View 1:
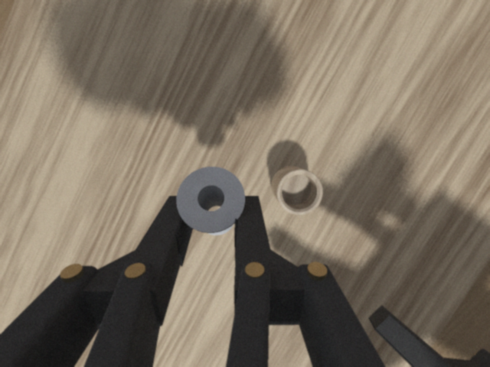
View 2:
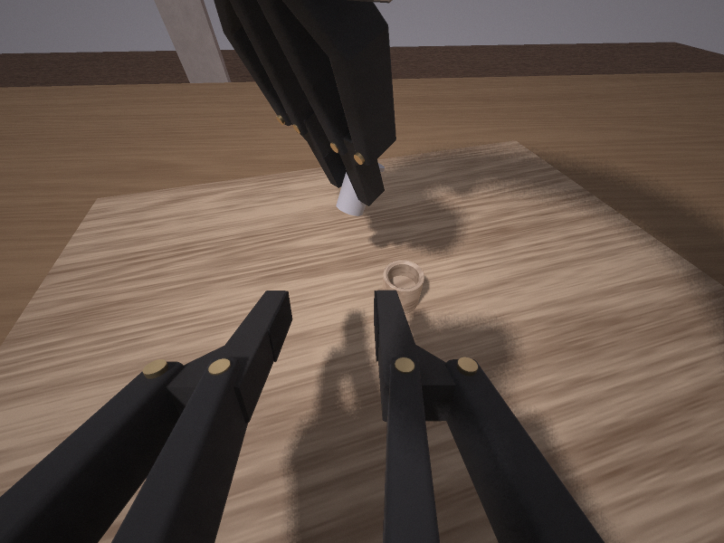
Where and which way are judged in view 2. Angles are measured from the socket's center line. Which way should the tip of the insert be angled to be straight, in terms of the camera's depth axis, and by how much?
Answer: Away from the camera, 19°

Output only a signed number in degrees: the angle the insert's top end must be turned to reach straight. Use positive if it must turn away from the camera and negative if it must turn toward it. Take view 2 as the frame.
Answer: -19

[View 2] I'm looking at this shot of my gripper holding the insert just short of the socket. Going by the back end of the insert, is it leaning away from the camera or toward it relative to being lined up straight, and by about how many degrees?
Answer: Away from the camera, 19°

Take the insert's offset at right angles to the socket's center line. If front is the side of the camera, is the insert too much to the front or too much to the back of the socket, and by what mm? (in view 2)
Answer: Too much to the back, 26.5 mm.

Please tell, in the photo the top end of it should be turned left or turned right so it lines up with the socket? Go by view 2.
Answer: left

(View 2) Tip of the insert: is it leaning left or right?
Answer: Left.

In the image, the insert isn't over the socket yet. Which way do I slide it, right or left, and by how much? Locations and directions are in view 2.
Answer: Right, 35.4 mm

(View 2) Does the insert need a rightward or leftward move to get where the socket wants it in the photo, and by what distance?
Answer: Rightward, 35.4 mm
